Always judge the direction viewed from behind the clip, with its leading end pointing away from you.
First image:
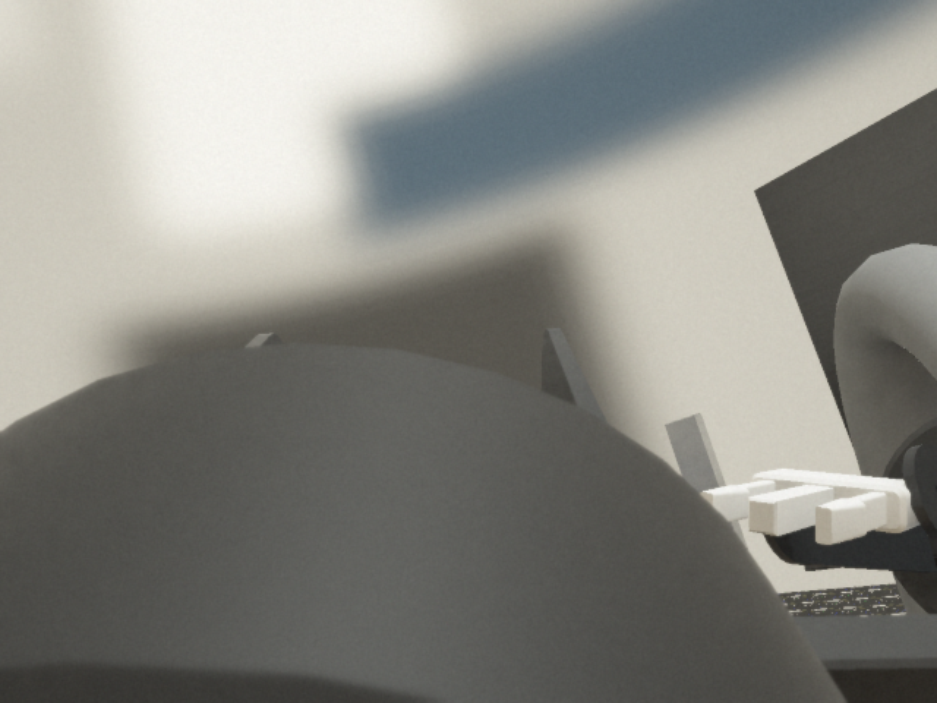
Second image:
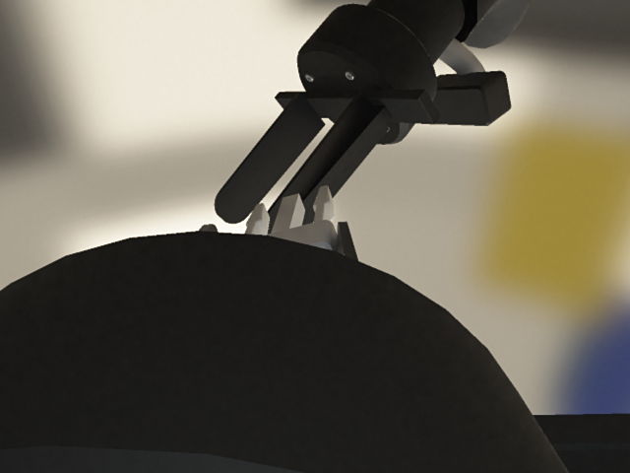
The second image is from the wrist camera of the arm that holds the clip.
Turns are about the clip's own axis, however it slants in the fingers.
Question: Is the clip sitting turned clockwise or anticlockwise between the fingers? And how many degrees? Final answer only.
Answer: 17.7° anticlockwise
